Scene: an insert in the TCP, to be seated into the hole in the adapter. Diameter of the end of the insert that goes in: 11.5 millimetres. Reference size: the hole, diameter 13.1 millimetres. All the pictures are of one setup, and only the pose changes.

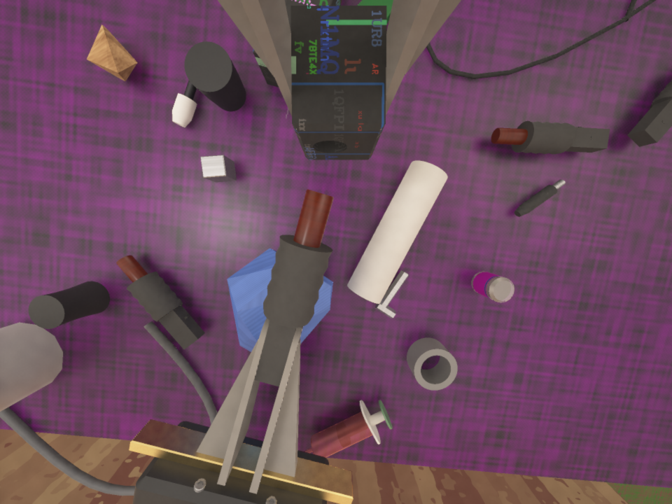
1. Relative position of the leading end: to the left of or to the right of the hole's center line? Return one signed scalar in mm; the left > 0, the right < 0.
3.9
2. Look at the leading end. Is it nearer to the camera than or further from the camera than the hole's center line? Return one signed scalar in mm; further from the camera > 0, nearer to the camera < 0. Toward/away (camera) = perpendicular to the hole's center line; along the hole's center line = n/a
4.9
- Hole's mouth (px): (330, 147)

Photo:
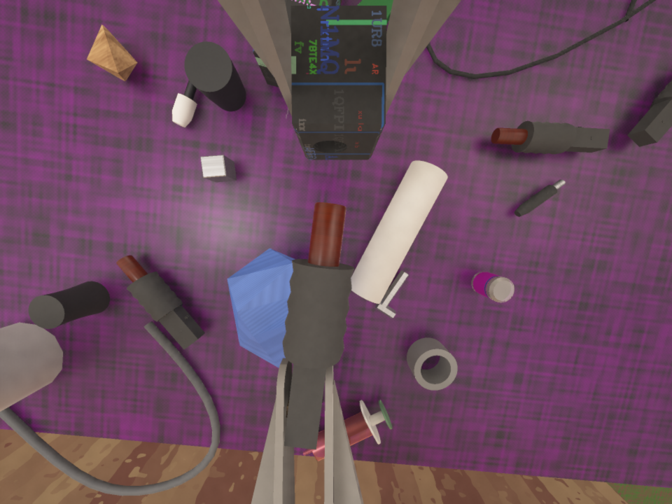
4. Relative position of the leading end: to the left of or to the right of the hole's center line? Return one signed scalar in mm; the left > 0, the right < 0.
-0.1
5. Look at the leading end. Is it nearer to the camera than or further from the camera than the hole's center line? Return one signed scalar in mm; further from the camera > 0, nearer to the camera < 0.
-6.8
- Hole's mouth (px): (330, 147)

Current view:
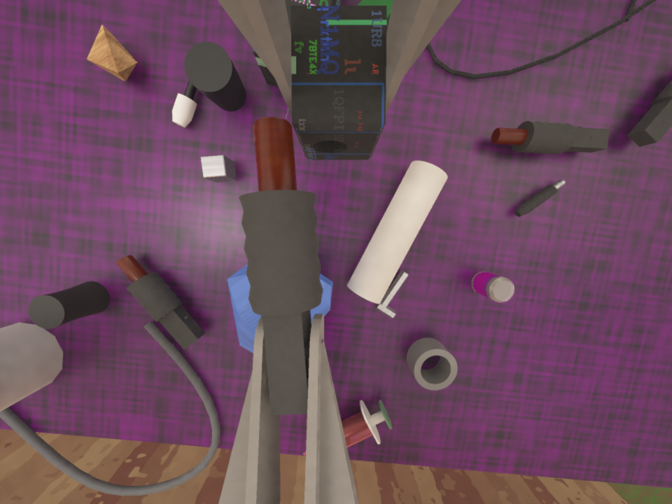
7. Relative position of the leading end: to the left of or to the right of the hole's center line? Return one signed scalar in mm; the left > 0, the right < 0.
19.2
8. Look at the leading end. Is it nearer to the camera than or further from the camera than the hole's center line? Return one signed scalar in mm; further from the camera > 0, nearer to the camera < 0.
-17.6
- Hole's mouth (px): (330, 147)

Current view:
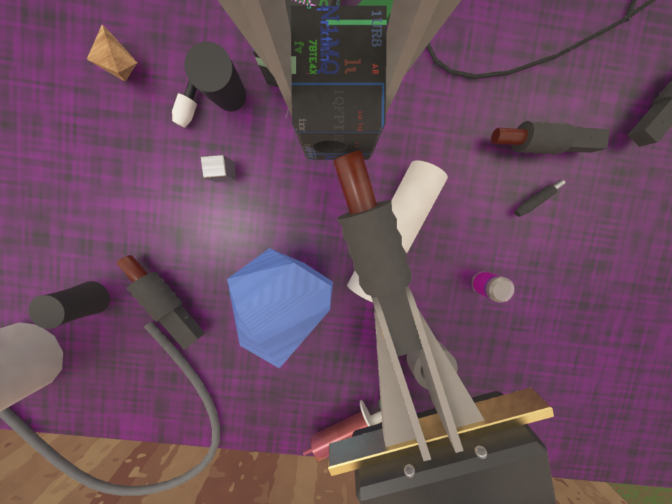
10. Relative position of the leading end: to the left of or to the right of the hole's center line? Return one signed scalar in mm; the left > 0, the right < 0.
-6.4
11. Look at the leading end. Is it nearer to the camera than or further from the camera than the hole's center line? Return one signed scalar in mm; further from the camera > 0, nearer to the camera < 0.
0.0
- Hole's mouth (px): (330, 147)

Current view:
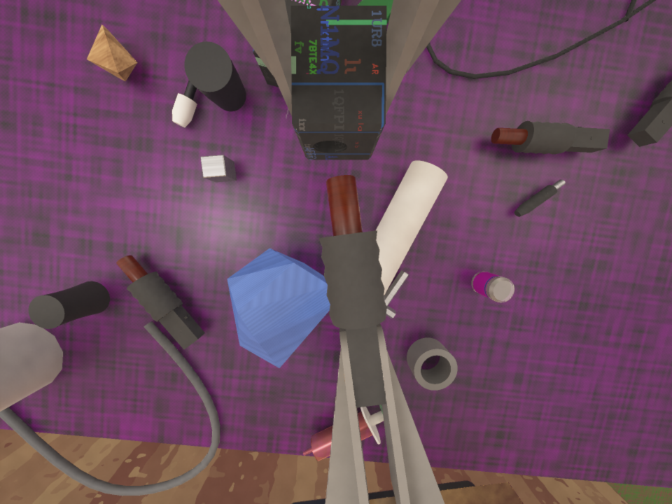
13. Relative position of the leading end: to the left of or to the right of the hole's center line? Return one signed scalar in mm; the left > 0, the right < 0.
-4.0
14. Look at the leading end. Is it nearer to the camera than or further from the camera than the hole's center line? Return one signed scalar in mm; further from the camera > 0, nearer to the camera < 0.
0.0
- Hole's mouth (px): (330, 147)

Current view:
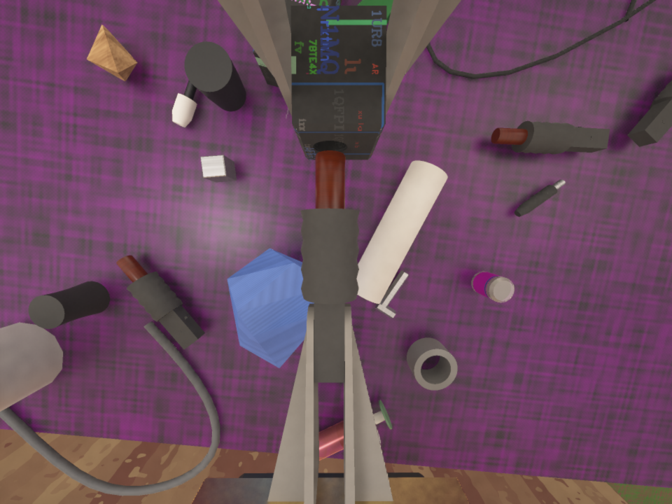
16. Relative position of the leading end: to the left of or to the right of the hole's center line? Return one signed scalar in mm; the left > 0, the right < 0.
0.0
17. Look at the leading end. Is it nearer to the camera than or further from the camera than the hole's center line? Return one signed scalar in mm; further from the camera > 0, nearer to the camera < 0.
0.5
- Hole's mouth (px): (330, 147)

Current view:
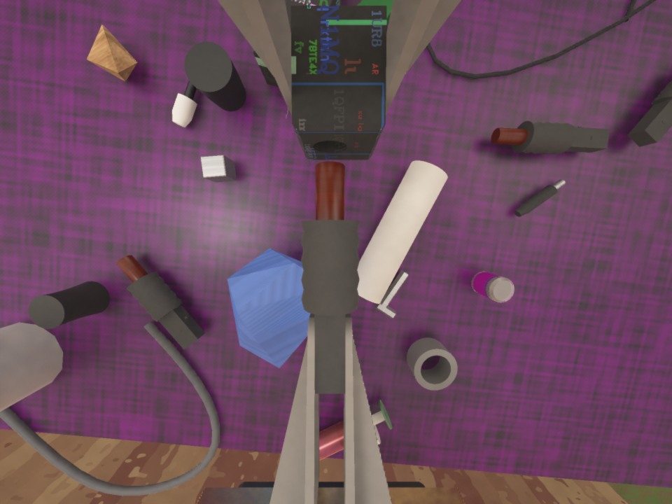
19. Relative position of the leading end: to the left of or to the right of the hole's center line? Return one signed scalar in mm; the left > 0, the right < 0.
0.0
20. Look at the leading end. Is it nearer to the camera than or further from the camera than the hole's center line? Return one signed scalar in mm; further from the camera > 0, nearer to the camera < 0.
0.0
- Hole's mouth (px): (330, 147)

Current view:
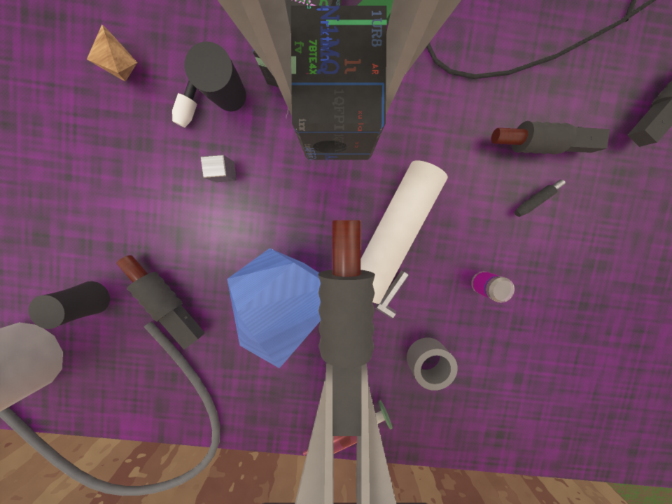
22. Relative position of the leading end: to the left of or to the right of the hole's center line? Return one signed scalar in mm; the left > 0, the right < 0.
-6.4
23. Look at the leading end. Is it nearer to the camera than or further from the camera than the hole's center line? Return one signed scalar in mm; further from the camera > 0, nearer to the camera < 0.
1.7
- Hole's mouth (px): (330, 147)
